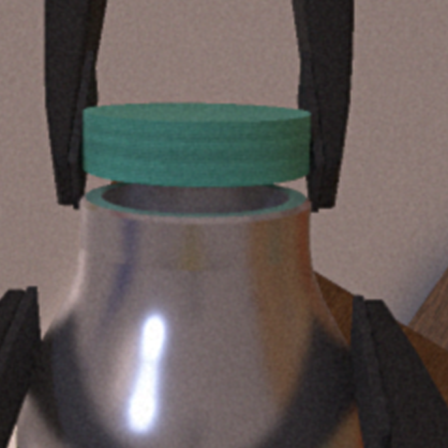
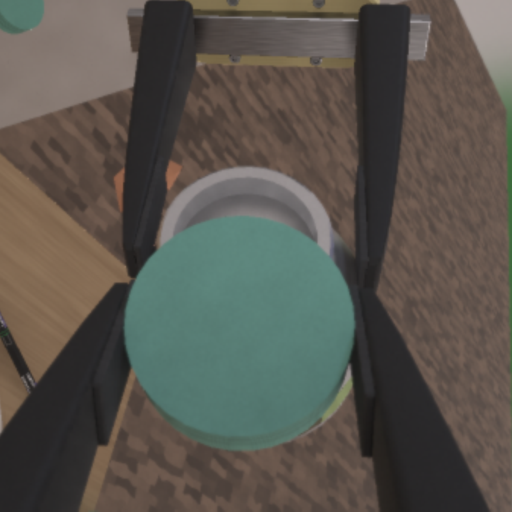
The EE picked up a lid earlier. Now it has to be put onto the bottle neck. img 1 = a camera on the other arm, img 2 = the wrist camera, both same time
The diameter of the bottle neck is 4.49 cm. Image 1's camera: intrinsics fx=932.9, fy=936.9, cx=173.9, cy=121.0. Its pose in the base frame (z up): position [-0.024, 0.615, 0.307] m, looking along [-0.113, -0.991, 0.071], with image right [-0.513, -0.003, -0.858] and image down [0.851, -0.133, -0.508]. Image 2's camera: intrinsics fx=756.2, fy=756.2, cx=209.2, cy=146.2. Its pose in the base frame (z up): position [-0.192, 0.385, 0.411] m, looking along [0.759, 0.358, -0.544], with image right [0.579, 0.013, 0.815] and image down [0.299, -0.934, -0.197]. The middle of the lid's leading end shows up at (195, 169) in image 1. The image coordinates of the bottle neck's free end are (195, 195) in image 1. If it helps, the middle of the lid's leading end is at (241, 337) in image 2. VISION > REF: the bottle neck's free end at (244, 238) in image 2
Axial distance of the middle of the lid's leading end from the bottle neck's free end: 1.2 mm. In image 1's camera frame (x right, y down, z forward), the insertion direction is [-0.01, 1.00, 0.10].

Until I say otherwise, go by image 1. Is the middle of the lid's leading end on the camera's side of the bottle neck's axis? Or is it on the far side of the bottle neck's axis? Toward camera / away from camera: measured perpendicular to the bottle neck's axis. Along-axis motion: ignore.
Far side
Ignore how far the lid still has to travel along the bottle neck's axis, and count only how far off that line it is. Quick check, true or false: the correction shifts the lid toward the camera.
True
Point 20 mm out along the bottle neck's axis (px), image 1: (196, 92)
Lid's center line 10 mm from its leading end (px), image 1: (196, 124)
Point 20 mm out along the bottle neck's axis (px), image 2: (240, 199)
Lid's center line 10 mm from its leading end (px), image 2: (238, 321)
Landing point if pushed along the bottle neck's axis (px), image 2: (241, 339)
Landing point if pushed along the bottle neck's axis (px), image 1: (195, 174)
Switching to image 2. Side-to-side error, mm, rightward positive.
-3.3 mm
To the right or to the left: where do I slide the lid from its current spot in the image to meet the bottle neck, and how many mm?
To the right, 3.3 mm
